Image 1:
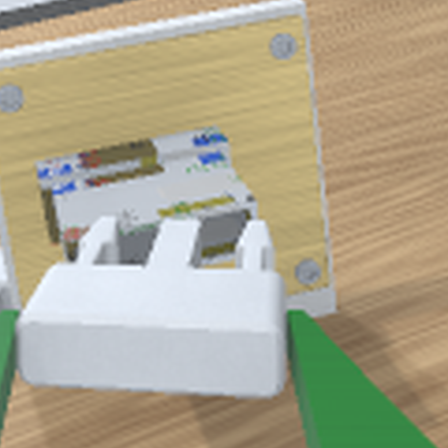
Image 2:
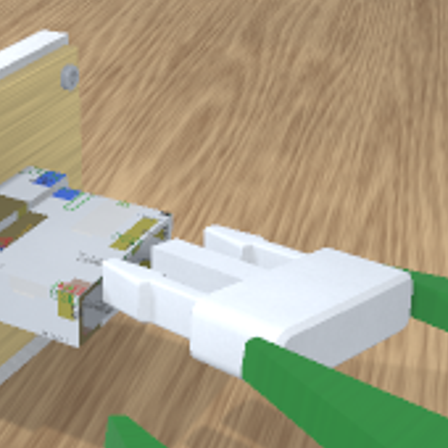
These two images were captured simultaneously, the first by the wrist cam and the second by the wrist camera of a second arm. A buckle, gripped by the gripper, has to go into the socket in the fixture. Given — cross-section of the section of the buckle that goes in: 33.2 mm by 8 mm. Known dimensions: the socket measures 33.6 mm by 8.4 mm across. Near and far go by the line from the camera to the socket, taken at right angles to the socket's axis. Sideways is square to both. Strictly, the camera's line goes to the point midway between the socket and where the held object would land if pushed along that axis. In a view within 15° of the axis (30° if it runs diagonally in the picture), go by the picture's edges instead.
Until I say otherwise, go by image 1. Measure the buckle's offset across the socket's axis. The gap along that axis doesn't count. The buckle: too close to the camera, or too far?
Too close
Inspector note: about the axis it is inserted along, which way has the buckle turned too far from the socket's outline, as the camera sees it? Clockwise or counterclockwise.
clockwise
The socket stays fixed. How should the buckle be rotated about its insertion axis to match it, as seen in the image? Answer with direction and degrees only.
counterclockwise 7 degrees
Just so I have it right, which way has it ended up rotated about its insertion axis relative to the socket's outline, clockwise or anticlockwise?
Clockwise
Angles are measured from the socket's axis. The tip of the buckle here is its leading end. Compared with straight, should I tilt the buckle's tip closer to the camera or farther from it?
Closer to the camera.
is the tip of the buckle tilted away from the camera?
yes
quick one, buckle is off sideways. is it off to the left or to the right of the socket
to the right
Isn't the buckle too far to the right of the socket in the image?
Yes
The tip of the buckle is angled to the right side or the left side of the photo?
It is angled to the right side.
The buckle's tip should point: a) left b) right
a
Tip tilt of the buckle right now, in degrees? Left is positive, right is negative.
-15°
